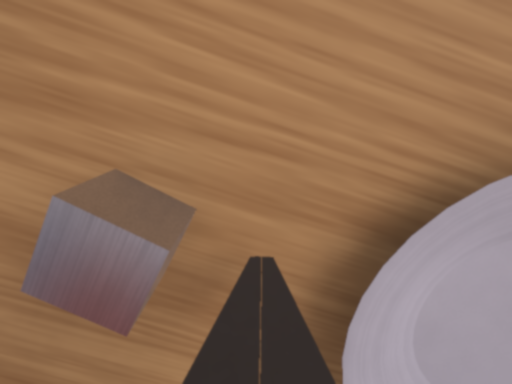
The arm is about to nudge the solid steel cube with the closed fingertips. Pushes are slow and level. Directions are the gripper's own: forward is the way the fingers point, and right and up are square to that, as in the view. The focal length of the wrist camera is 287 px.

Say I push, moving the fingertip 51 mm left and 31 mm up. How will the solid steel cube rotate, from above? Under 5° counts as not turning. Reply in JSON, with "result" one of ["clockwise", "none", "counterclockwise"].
{"result": "counterclockwise"}
